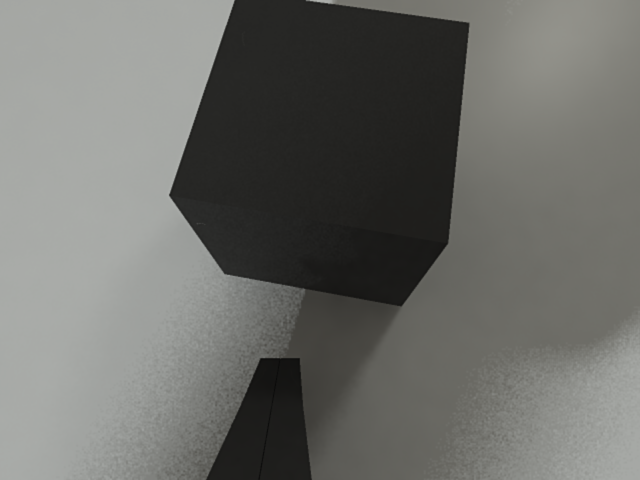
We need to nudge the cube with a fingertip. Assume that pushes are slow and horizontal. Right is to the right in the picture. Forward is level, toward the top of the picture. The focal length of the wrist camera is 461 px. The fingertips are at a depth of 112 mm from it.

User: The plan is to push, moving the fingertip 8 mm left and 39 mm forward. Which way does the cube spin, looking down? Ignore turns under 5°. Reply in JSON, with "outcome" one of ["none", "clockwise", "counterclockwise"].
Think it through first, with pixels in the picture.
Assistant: The push goes from (282, 382) to (257, 233).
In the picture, it goes mostly up.
The center of mass is at (329, 166). Projected to the push's height, it's at (328, 198).
The push's line passes left of the center of mass.
Pushing up, left of the center of mass, turns it clockwise.
Answer: {"outcome": "clockwise"}

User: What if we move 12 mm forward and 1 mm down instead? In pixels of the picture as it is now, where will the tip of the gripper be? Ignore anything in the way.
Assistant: (282, 333)
